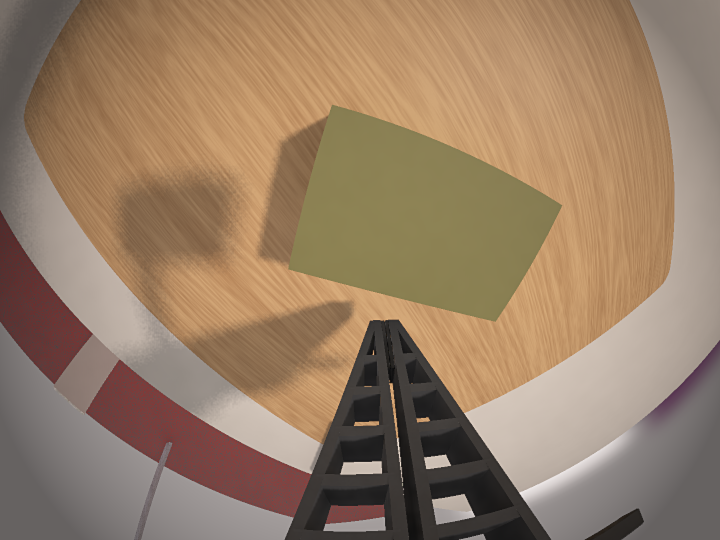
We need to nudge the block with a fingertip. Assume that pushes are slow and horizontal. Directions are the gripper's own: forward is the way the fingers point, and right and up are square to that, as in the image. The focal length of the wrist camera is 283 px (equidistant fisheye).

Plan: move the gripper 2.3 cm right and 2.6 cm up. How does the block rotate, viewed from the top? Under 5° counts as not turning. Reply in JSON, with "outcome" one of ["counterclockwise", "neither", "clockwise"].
{"outcome": "counterclockwise"}

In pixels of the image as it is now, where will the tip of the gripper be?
(446, 273)
